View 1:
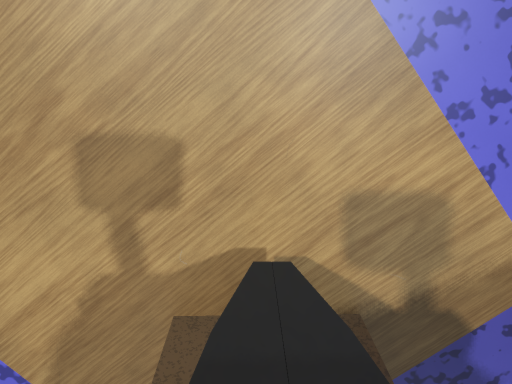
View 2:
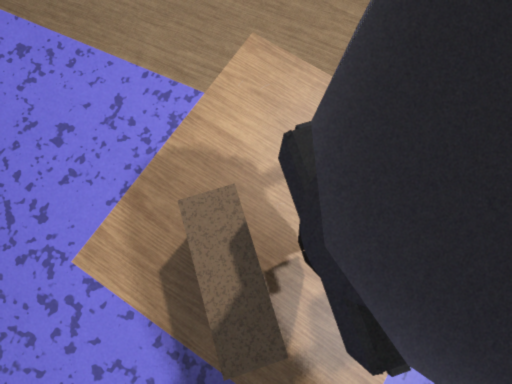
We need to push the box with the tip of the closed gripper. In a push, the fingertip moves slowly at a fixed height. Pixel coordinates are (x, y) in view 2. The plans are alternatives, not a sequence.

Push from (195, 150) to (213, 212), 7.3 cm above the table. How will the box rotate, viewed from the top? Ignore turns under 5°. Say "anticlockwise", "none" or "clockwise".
none

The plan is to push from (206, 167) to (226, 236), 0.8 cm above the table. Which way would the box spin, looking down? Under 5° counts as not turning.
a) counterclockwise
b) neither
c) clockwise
b
